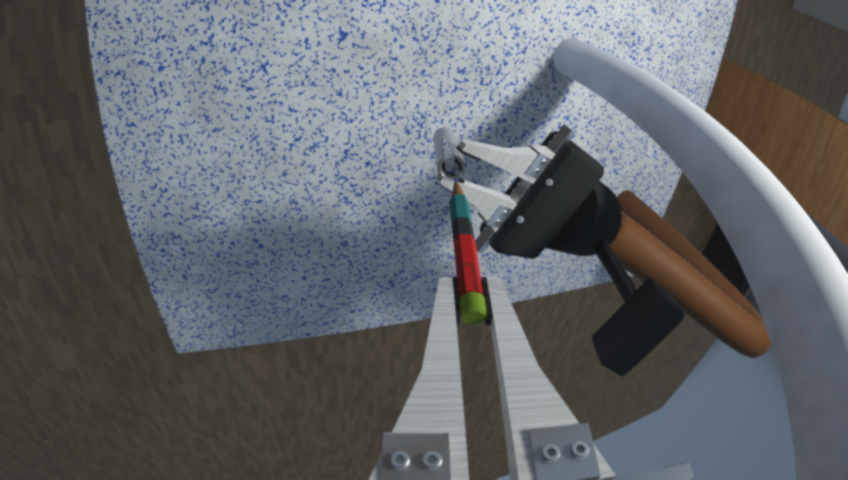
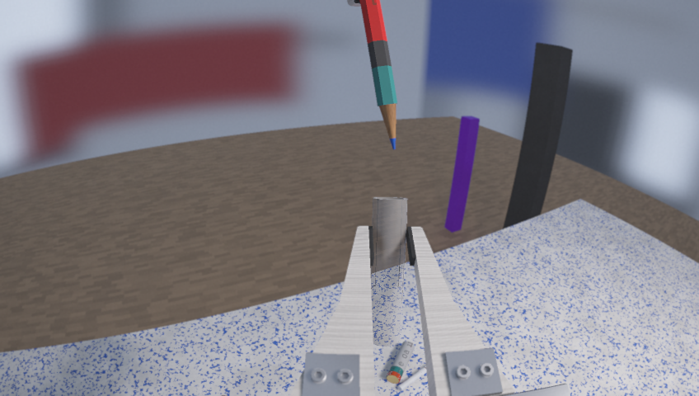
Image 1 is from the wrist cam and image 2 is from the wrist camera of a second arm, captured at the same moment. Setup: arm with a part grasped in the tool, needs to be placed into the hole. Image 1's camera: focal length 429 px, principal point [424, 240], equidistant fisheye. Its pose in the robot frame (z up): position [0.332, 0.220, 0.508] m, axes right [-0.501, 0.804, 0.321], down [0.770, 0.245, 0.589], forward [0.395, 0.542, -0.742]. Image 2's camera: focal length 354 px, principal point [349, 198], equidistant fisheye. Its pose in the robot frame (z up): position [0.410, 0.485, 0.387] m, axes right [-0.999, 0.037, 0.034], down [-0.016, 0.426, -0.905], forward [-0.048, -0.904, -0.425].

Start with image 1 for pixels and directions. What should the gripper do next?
Swing the part's tail end 2.9 degrees to the right and 11.4 degrees toward the viewer, pivoting on its leading end. Shift the part 0.8 mm to the left and 1.1 mm away from the viewer. Then guide it straight in.
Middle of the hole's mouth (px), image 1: [451, 168]
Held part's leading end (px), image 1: [455, 179]
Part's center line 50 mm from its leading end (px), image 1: [464, 245]
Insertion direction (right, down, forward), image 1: [-0.01, -0.46, 0.89]
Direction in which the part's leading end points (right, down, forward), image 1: [-0.01, -0.63, 0.77]
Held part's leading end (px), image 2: [394, 149]
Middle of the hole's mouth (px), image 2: [390, 198]
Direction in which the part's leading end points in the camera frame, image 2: [0.15, 0.97, 0.18]
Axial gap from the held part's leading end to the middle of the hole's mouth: 21.4 mm
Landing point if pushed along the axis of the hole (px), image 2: [393, 198]
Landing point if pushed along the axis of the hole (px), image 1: [452, 165]
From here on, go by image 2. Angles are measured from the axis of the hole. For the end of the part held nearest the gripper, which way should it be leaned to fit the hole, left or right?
right
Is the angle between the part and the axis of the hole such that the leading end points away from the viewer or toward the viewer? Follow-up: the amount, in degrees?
Away, 7.5 degrees
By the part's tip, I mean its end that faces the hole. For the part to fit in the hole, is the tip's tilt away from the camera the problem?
Yes
